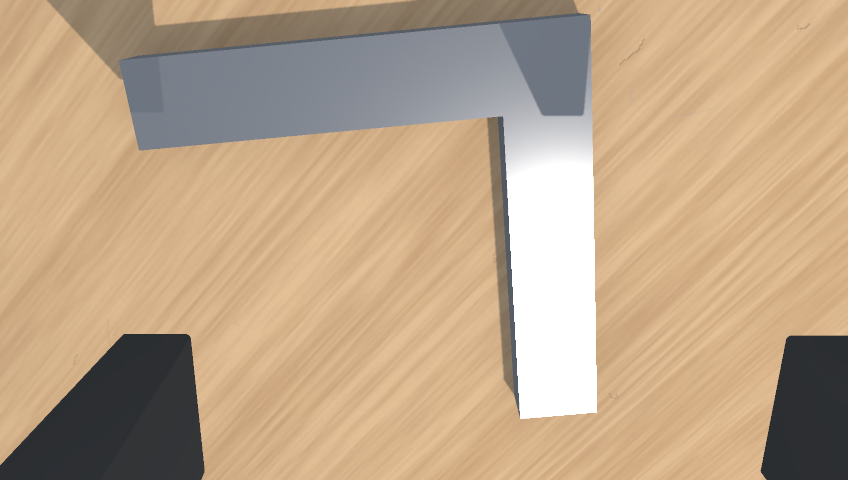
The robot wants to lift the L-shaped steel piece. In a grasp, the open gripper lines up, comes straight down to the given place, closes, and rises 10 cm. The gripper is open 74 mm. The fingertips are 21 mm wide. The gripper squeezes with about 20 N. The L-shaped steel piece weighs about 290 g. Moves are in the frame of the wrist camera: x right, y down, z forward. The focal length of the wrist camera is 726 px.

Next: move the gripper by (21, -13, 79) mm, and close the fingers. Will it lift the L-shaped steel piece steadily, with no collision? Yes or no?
Yes
